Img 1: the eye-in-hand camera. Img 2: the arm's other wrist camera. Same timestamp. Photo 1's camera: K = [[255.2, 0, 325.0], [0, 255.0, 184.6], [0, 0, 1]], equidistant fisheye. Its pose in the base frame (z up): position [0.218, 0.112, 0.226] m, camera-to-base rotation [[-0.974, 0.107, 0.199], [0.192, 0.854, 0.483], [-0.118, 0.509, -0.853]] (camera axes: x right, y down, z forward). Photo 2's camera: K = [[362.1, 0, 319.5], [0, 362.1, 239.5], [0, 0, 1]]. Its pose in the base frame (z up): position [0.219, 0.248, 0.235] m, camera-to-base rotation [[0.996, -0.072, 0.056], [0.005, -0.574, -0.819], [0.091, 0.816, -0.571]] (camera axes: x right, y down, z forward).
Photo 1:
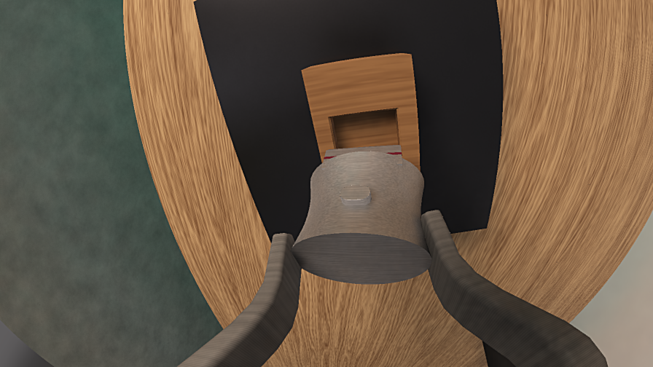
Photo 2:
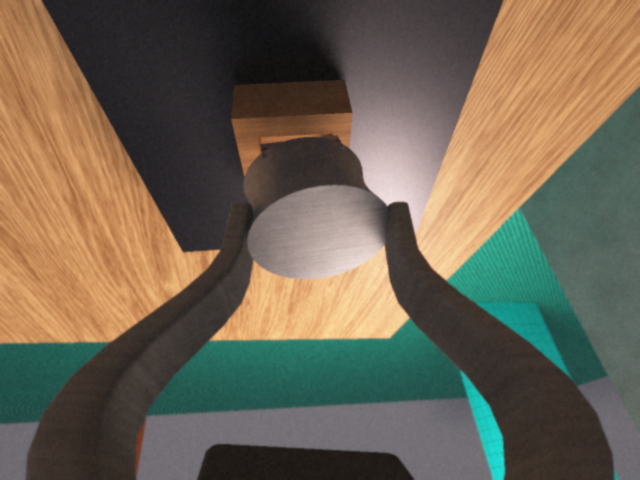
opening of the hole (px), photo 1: (367, 144)
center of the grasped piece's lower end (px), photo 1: (367, 172)
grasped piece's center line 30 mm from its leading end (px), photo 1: (361, 242)
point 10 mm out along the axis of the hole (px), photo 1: (368, 154)
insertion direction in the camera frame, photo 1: [0.12, -0.51, 0.85]
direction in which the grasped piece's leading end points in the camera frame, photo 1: [0.17, -0.72, 0.67]
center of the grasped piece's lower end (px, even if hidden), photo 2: (301, 172)
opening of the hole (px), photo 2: (297, 164)
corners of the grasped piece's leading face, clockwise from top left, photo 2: (262, 144), (334, 135), (335, 196), (271, 205)
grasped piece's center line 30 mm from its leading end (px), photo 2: (317, 221)
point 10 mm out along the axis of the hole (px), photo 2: (298, 182)
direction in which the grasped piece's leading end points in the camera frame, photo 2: [-0.19, -0.62, 0.76]
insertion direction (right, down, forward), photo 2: [-0.09, -0.82, 0.57]
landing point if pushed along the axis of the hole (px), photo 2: (299, 150)
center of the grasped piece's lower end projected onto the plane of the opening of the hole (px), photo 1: (366, 159)
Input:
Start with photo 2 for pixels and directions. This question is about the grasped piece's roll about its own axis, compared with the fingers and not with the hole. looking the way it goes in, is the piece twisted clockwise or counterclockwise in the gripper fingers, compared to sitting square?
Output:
counterclockwise
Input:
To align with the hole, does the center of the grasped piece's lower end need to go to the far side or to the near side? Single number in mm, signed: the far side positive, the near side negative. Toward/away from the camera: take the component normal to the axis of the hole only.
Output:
6.6
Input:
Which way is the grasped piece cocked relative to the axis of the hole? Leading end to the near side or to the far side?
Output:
far side
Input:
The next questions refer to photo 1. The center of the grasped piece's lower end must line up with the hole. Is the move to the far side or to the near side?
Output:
near side
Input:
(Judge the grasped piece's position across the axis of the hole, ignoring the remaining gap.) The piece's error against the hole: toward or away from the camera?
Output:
Away
